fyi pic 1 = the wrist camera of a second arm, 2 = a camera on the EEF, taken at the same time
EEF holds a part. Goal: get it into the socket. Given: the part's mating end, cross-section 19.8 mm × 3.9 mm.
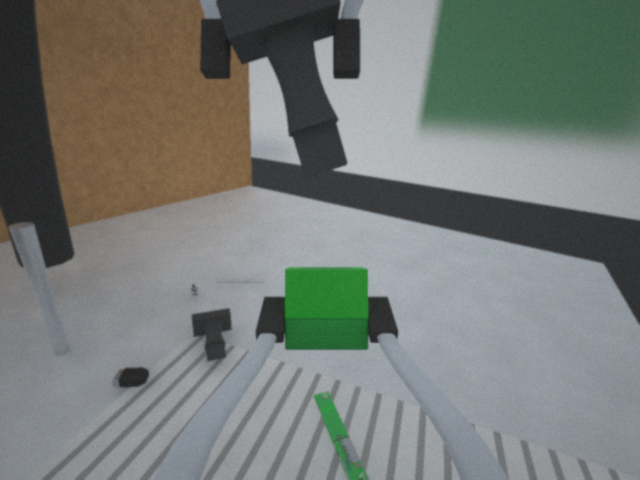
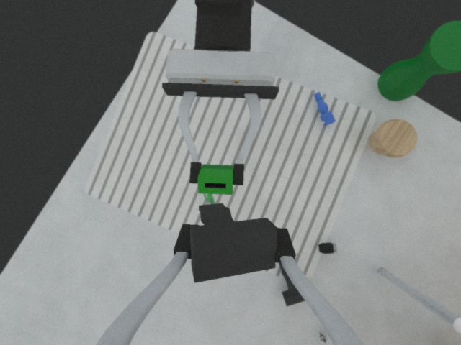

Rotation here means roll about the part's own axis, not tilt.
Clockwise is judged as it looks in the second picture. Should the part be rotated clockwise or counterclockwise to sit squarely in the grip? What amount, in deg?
clockwise, 2°

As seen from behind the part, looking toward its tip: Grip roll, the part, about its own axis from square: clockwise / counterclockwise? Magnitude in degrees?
counterclockwise, 2°
